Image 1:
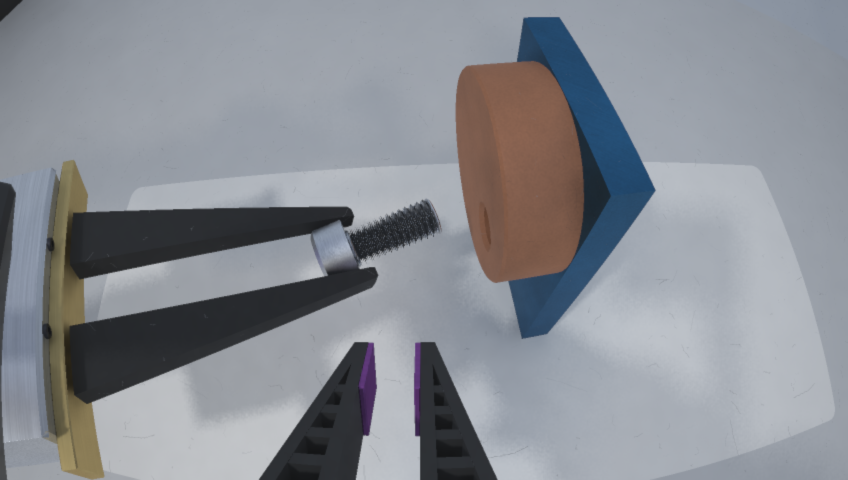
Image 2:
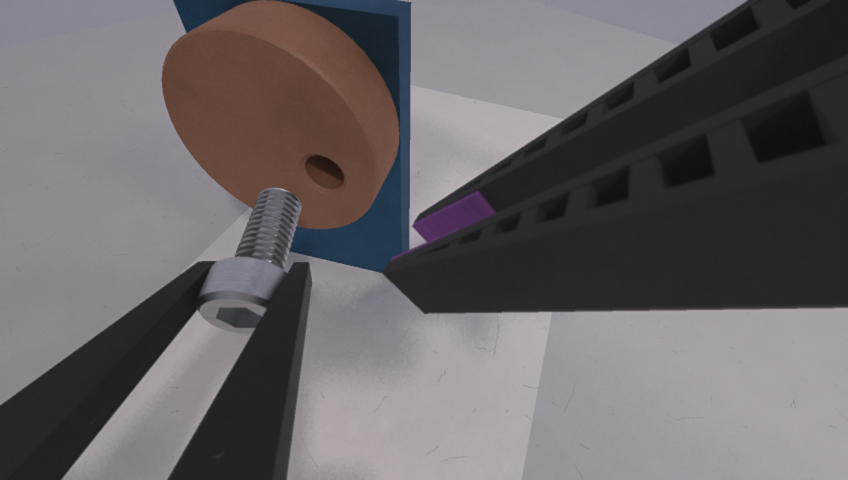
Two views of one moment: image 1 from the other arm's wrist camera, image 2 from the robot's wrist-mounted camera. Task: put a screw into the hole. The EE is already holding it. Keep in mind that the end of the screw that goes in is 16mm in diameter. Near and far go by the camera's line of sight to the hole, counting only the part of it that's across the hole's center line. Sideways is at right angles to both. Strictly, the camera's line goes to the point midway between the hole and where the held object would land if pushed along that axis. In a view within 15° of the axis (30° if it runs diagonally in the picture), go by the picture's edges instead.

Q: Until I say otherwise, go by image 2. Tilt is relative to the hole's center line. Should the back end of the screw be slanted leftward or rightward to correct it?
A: It should be slanted leftward.
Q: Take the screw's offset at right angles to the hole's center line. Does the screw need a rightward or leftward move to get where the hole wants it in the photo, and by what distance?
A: Rightward, 7 mm
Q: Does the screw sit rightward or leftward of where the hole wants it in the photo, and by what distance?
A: Leftward, 7 mm
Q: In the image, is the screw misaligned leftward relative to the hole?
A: Yes
